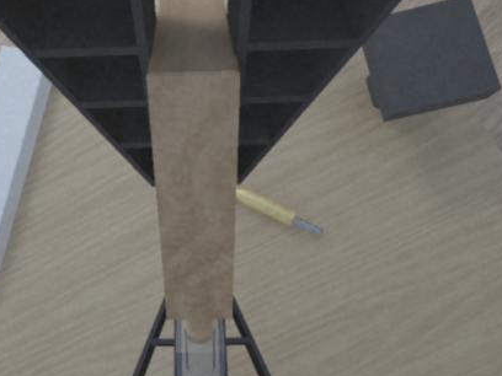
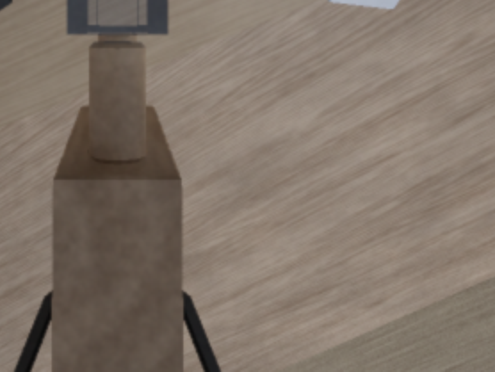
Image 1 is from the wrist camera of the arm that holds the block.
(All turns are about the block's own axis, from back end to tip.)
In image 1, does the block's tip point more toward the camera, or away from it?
Away
